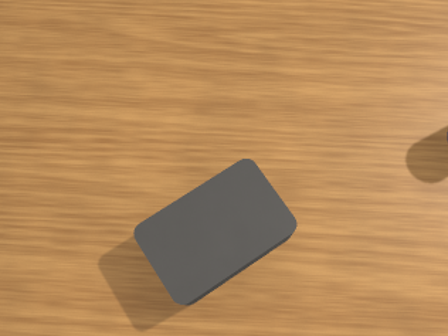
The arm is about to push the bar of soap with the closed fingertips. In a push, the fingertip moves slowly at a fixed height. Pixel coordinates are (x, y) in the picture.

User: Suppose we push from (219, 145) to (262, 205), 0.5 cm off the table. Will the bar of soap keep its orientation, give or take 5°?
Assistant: No
